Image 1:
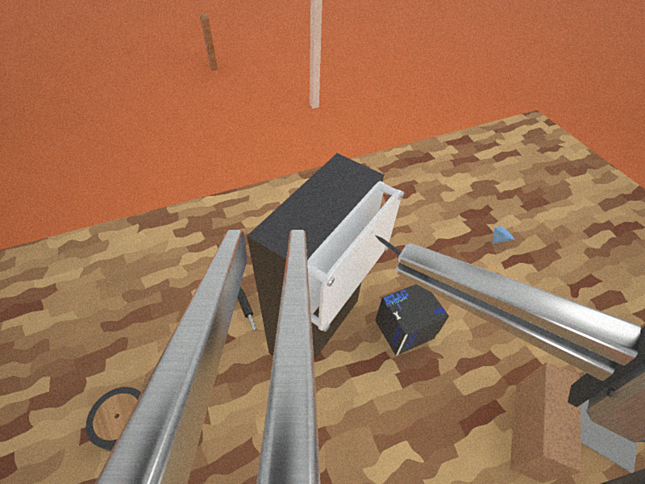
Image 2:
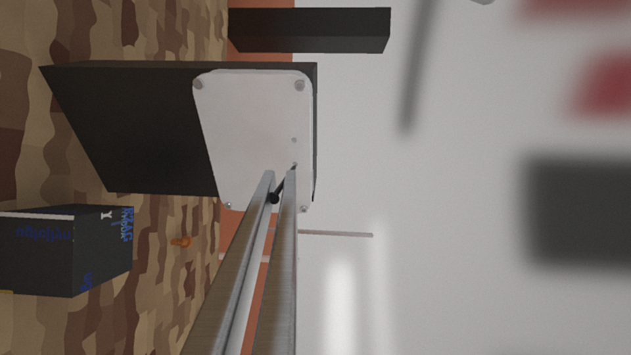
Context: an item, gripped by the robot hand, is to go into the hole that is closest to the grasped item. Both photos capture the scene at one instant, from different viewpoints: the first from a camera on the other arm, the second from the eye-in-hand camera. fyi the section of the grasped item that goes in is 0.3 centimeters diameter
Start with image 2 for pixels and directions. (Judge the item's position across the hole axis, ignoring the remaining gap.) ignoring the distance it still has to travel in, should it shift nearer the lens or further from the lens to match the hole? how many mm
further from the lens, 2 mm
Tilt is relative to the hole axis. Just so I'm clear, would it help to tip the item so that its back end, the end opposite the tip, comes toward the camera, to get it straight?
No
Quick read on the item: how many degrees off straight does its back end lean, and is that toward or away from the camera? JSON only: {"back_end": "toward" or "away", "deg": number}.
{"back_end": "toward", "deg": 2}
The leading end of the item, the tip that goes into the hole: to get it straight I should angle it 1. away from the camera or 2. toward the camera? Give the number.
2
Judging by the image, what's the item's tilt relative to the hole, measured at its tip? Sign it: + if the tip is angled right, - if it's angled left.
9°
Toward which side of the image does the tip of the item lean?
Right
